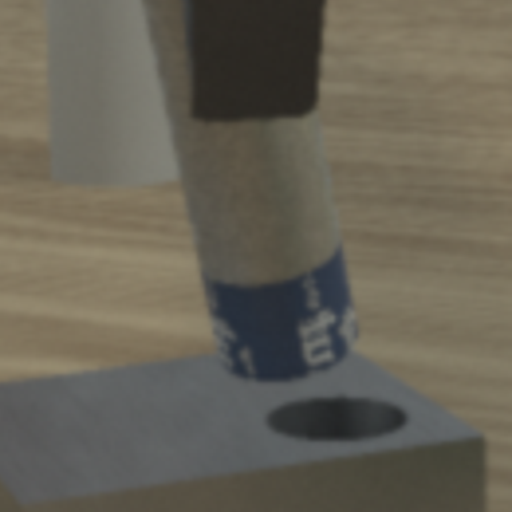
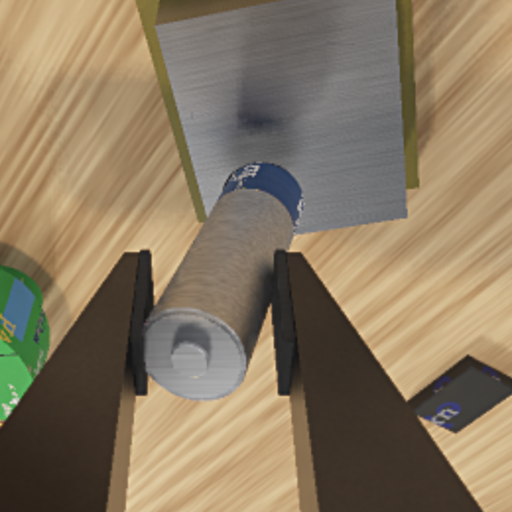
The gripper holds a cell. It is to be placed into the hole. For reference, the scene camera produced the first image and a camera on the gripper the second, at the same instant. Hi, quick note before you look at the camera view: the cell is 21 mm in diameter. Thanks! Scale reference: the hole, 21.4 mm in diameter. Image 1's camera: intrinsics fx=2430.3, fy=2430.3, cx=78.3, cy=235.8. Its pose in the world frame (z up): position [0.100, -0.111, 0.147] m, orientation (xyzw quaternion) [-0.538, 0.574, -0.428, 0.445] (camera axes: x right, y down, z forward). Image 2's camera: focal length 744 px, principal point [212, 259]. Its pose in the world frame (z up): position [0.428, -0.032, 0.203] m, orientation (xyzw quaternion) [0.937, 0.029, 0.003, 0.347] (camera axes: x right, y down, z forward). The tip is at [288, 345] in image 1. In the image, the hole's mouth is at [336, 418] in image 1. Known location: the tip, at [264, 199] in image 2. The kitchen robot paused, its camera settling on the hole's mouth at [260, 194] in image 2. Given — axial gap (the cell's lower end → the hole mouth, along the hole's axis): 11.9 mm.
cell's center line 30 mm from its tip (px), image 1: [252, 168]
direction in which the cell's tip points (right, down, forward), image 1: [0.21, 0.86, 0.47]
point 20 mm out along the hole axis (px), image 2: [262, 239]
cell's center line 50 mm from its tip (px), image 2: [217, 299]
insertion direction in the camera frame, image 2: [0.01, -0.65, 0.76]
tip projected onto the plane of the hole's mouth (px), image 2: [262, 174]
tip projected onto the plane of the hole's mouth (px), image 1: [290, 421]
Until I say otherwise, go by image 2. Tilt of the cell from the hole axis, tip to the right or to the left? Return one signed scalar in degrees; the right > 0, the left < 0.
13
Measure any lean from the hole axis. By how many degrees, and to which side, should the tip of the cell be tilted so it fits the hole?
13° to the left
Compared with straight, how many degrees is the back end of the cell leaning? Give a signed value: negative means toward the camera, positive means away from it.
-12°
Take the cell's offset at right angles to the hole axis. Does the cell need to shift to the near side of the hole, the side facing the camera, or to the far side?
far
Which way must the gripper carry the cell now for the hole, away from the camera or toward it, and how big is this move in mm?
Away from the camera, 6.8 mm.
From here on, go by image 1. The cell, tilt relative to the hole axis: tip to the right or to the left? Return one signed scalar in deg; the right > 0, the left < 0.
8
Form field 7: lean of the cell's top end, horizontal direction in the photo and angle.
Left, 8°
